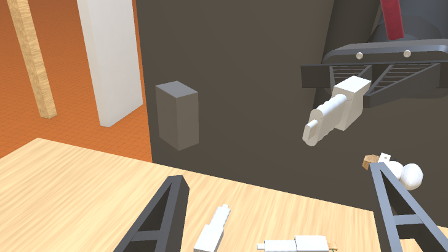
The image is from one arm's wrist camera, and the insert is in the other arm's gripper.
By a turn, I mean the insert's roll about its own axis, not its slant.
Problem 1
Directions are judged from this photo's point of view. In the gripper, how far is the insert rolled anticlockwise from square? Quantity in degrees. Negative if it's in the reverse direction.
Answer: -17
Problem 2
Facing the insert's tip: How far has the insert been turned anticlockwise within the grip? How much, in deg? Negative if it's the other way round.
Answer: -17
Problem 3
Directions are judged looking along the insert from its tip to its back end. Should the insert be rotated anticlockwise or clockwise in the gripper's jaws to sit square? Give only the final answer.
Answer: Anticlockwise
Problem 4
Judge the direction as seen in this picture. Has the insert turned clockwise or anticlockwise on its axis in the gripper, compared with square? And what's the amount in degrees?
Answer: 17° clockwise
